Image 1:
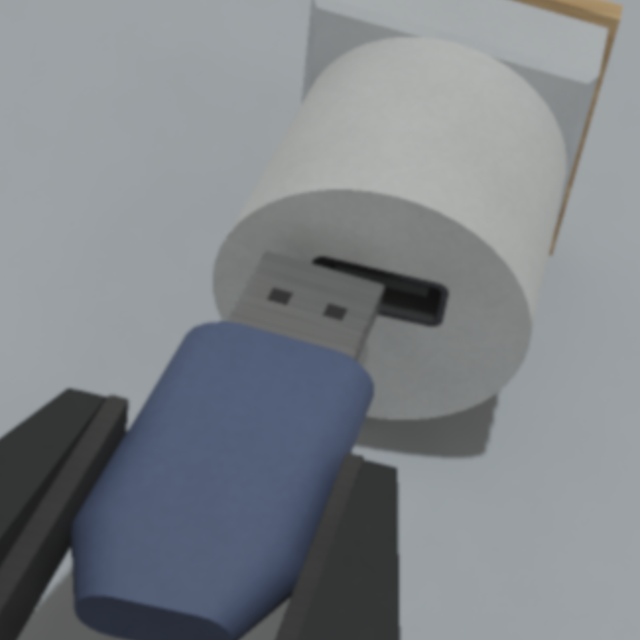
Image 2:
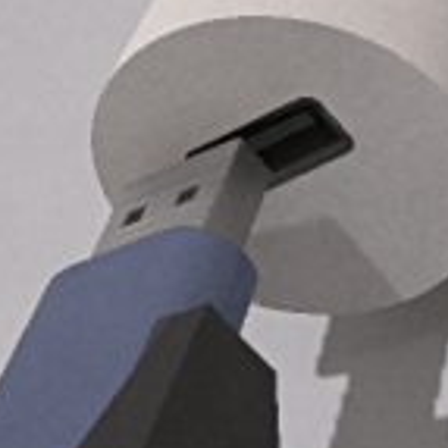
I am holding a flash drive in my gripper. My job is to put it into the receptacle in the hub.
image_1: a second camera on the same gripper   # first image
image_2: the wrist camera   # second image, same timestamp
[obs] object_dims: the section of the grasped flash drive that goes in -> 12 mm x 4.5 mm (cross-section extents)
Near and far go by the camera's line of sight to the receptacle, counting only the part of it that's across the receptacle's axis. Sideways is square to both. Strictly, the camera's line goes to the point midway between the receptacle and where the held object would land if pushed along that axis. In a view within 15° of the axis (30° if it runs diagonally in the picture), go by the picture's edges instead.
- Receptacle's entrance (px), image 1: (378, 292)
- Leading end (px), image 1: (323, 281)
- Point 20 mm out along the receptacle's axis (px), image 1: (324, 435)
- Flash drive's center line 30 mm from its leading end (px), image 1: (205, 522)
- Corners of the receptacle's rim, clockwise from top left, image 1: (319, 260), (443, 289), (435, 323), (314, 295)
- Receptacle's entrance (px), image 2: (269, 152)
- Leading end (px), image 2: (199, 177)
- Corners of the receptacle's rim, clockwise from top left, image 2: (190, 159), (309, 101), (349, 144), (231, 200)
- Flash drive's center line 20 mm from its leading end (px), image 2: (119, 360)
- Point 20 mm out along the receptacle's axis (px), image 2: (204, 323)
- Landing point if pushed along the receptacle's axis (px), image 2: (206, 161)
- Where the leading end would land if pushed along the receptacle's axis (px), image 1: (329, 268)

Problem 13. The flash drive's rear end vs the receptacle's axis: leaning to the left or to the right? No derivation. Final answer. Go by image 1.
Left

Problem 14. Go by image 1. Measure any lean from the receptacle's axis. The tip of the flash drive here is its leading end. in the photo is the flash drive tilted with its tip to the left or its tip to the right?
right

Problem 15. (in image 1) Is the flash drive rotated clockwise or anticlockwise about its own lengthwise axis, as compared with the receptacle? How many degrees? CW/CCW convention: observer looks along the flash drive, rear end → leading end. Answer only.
Clockwise, 3 deg

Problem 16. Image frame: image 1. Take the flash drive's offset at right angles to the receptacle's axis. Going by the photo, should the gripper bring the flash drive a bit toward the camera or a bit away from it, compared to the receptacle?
A bit away from the camera, 1 mm.

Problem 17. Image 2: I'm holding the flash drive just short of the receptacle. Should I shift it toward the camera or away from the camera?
I should shift it toward the camera.
